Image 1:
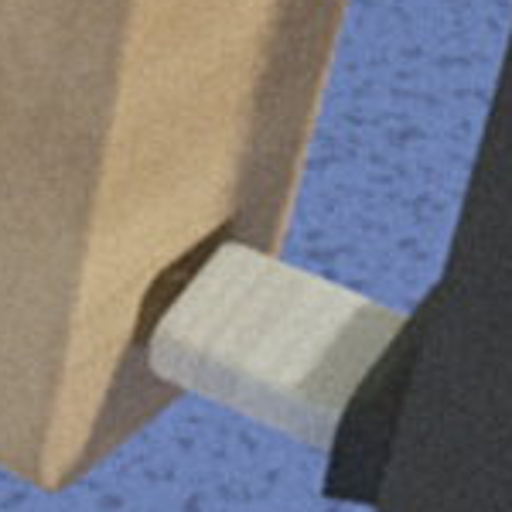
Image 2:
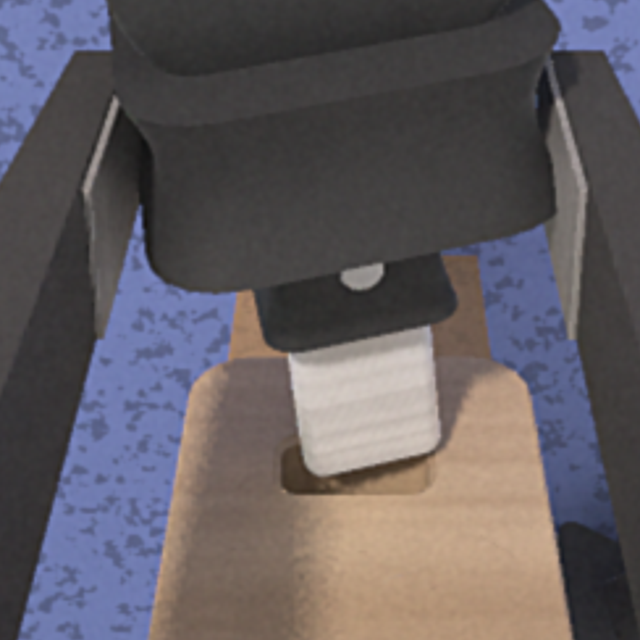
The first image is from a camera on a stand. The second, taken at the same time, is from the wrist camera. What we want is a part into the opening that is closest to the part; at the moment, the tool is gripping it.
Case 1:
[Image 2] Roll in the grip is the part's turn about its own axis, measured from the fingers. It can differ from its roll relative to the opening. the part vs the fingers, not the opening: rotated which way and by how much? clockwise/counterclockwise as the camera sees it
counterclockwise, 12°

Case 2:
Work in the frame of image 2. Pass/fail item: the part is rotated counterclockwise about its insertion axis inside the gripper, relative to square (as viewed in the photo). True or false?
True

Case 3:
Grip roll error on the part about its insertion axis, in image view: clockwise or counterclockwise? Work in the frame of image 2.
counterclockwise

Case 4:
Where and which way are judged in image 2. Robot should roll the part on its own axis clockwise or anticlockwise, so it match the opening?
clockwise

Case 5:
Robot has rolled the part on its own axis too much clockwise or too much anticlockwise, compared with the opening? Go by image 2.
anticlockwise

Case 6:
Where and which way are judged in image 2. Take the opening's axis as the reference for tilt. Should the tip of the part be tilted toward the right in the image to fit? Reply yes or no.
no

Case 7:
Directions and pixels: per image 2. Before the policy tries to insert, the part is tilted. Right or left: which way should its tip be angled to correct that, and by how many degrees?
Left, 5 degrees

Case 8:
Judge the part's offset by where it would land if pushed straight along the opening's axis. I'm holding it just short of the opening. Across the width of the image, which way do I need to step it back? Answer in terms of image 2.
To the left.

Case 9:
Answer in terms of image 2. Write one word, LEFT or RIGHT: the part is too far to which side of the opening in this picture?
RIGHT

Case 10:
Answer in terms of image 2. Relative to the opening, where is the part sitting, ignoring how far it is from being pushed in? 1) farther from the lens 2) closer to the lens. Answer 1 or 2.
1
